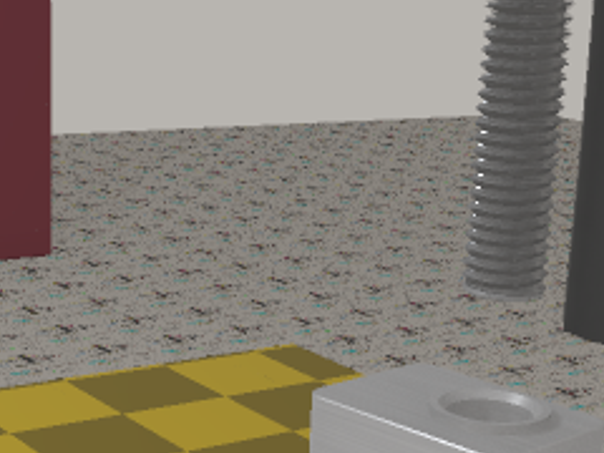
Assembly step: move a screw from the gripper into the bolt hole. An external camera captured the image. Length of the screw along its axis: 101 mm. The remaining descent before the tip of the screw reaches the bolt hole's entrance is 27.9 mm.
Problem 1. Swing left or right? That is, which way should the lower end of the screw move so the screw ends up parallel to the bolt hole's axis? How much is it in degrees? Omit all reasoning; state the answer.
0 deg
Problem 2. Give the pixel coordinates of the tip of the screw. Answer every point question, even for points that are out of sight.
(502, 291)
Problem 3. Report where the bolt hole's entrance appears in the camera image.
(490, 405)
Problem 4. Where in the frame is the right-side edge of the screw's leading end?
(541, 294)
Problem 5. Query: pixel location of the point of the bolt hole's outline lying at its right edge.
(534, 409)
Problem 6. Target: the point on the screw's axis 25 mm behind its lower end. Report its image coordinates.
(512, 185)
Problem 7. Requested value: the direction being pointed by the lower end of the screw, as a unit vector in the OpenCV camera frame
[-0.06, 0.94, 0.33]
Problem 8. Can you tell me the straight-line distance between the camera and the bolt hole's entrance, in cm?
36.3 cm
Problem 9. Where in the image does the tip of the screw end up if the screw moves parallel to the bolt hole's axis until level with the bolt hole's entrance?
(492, 405)
